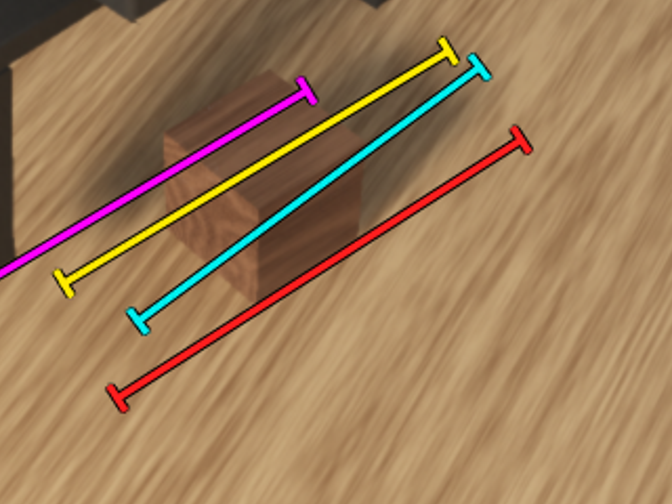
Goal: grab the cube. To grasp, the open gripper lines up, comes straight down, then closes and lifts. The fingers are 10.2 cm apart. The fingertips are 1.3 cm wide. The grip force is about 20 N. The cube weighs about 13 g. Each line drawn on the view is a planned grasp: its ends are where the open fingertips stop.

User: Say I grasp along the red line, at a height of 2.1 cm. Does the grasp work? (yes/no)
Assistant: no
